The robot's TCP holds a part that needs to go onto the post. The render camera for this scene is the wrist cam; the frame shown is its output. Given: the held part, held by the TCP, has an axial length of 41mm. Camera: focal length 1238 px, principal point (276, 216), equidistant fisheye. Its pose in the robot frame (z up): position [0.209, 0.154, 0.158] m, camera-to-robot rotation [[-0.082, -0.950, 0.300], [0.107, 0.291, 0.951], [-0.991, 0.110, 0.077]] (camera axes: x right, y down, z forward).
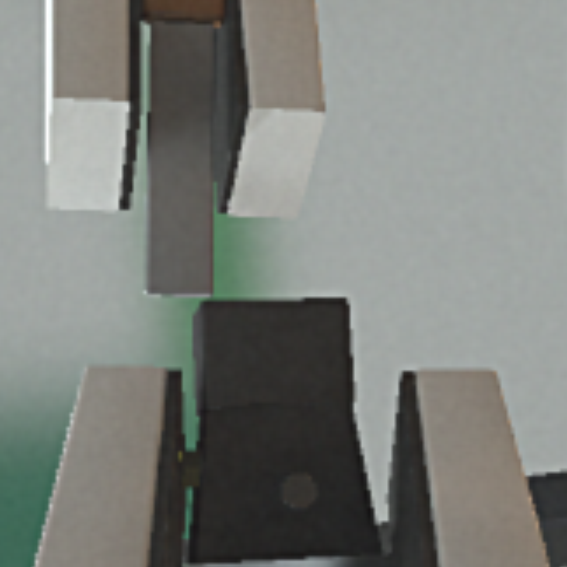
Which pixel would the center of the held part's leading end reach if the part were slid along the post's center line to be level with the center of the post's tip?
(268, 278)
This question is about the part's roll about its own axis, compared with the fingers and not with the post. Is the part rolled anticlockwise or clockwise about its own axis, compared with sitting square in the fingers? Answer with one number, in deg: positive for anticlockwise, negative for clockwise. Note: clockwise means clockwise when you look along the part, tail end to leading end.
-10
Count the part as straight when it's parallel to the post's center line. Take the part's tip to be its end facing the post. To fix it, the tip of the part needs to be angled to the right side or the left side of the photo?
It needs to be angled to the right side.
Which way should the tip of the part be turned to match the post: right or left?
Right
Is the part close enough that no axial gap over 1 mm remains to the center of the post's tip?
no
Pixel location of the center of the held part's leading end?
(268, 307)
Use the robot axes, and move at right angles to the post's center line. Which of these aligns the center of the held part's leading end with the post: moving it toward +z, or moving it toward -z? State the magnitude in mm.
+z, 11 mm
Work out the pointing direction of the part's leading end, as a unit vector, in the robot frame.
[1.00, -0.03, -0.03]
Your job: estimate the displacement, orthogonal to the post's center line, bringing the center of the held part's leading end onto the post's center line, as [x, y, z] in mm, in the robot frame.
[0.8, 6.9, 11.3]
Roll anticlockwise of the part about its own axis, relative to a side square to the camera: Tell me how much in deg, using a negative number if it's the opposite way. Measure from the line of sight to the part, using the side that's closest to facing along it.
-11
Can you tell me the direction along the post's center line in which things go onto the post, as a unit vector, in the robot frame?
[1.00, 0.00, -0.07]
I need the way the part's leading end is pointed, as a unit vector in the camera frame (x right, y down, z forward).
[-0.05, -0.96, 0.27]
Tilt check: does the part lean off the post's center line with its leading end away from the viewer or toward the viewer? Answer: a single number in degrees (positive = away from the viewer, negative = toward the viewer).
-1
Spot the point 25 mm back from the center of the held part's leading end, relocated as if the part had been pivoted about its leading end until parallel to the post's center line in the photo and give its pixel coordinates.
(271, 534)
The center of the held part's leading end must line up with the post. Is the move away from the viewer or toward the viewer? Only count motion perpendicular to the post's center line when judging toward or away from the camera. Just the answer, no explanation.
away
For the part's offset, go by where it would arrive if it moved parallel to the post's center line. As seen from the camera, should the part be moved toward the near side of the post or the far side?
far
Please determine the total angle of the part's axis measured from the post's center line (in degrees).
3°
